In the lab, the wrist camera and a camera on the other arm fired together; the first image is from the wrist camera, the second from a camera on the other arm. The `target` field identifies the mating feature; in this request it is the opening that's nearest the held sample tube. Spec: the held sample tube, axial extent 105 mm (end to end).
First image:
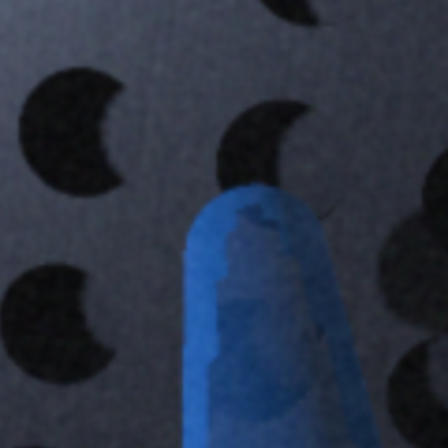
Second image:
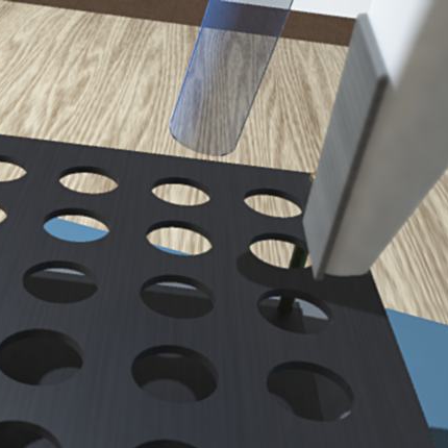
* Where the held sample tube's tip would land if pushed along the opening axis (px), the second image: (183, 246)
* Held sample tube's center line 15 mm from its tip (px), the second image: (224, 74)
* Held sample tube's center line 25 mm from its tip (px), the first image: (264, 324)
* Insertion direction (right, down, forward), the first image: [0.21, -0.26, 0.94]
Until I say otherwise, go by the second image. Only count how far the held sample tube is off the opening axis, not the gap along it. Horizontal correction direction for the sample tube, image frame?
left
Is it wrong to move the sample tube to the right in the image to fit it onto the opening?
Yes
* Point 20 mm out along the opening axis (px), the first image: (261, 199)
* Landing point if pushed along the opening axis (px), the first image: (284, 200)
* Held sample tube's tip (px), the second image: (200, 140)
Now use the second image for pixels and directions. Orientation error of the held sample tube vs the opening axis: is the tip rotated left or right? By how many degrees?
9.8° left
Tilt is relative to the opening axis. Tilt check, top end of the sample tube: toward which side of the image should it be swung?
Left
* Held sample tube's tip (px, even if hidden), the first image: (255, 251)
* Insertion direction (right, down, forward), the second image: [-0.10, 0.81, 0.58]
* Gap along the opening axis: 26.9 mm
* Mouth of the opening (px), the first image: (282, 166)
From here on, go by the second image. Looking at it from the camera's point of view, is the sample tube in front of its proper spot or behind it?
front
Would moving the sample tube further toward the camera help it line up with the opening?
No
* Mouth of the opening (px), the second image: (179, 237)
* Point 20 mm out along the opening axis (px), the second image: (192, 161)
